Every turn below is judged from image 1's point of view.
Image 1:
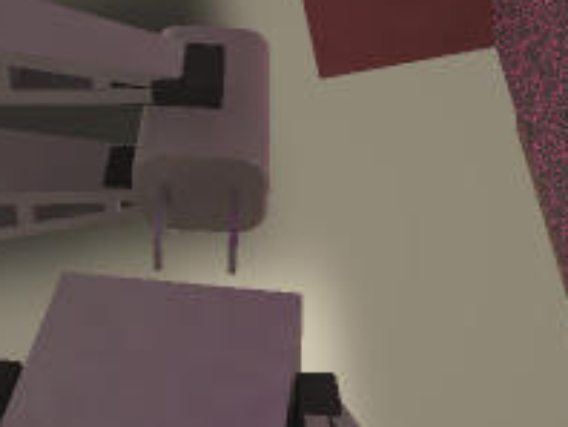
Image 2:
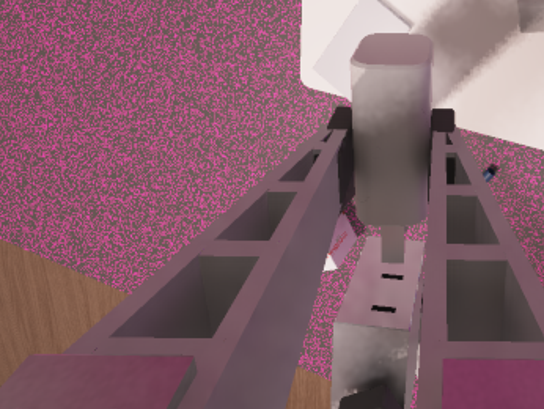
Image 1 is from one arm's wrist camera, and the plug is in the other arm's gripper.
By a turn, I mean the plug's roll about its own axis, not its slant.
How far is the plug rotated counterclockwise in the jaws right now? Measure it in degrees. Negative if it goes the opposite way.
0
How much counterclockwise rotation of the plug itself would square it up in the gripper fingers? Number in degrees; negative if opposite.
0
